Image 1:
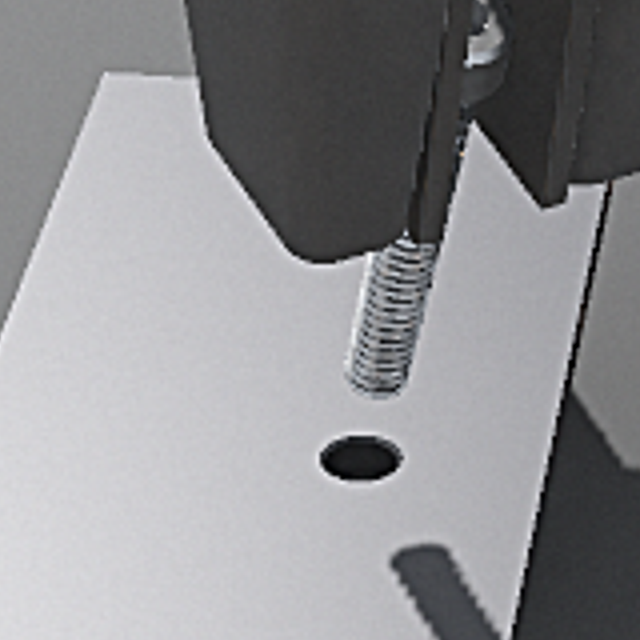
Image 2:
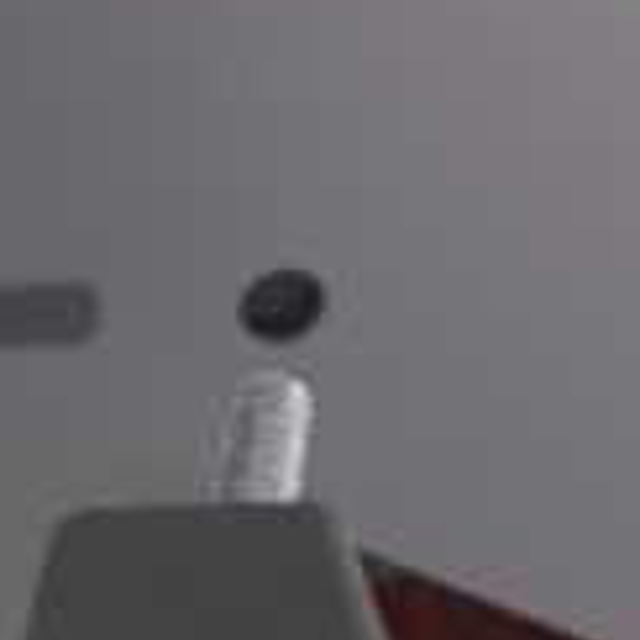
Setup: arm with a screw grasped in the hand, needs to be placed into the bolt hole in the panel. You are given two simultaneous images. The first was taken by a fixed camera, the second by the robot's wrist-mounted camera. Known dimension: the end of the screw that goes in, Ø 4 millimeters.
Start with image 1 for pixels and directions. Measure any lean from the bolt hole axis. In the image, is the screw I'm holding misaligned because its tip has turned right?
No

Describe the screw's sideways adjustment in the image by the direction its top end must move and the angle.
Left, 9°

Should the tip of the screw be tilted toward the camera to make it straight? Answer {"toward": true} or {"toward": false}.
{"toward": true}

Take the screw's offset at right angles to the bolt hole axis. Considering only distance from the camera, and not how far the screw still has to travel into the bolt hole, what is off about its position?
It is too close to the camera

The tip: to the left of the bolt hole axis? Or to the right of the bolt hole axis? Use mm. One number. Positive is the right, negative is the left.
1.1

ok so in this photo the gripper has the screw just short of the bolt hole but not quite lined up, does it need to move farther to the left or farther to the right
farther to the left

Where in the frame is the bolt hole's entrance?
[361, 458]

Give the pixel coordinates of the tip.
[375, 375]

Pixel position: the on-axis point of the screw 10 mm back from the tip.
[400, 268]

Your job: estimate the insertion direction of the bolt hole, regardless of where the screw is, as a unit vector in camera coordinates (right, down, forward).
[-0.01, 0.72, 0.70]

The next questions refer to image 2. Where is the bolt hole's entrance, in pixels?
[280, 309]

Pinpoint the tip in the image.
[271, 402]

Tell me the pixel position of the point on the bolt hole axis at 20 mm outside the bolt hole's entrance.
[396, 555]

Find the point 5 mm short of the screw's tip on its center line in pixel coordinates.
[261, 466]

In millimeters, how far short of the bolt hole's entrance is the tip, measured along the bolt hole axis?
7.4 mm

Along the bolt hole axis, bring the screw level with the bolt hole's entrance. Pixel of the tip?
[232, 315]

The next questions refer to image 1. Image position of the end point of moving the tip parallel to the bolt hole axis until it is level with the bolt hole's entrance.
[379, 480]
